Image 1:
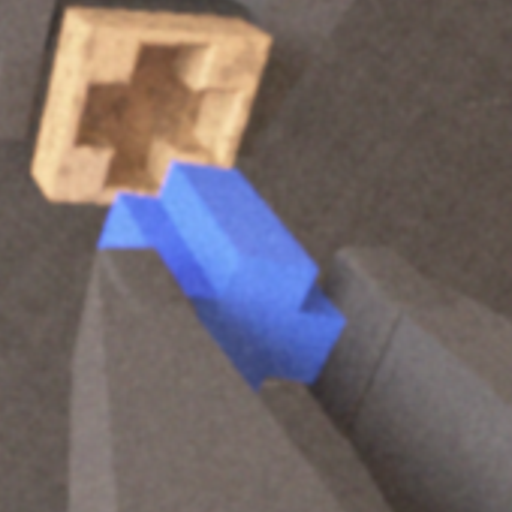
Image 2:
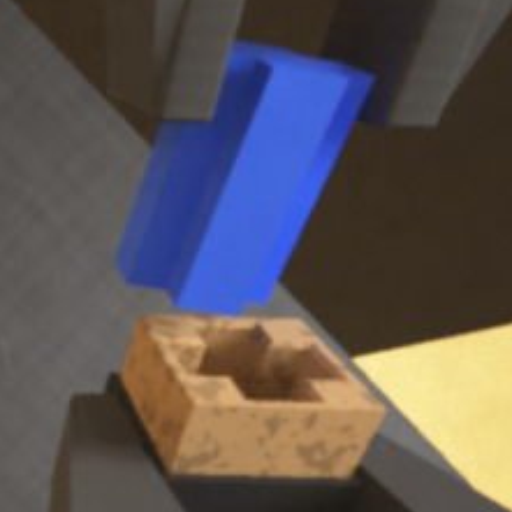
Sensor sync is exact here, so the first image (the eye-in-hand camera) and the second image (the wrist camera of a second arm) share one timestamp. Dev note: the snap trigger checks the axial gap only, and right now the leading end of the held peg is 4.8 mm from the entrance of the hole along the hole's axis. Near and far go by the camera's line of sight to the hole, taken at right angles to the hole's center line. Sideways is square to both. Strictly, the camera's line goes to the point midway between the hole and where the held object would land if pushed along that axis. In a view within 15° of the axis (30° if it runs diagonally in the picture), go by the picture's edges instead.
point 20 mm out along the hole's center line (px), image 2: (305, 227)
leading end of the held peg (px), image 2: (187, 282)
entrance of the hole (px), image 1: (156, 122)
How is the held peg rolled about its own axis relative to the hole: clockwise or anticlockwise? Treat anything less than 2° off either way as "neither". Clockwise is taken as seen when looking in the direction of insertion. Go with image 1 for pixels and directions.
clockwise
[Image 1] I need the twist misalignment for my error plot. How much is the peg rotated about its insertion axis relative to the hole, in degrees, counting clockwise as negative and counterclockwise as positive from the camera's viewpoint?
-4°
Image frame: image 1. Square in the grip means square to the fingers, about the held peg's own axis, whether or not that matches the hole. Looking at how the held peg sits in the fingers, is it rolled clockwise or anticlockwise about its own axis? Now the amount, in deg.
7° clockwise
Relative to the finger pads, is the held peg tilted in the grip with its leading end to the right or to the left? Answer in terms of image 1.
right
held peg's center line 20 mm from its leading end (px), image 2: (240, 153)
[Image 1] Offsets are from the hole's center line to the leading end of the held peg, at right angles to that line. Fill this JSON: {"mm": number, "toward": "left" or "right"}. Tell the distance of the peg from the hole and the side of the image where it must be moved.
{"mm": 5.1, "toward": "left"}
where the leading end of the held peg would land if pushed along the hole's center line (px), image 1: (168, 219)
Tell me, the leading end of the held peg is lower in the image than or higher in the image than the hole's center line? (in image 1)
lower
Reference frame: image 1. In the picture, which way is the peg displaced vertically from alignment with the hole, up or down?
Down
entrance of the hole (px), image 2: (252, 358)
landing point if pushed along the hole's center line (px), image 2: (178, 309)
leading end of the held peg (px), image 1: (178, 231)
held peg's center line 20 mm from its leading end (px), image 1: (215, 292)
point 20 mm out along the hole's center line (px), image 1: (205, 169)
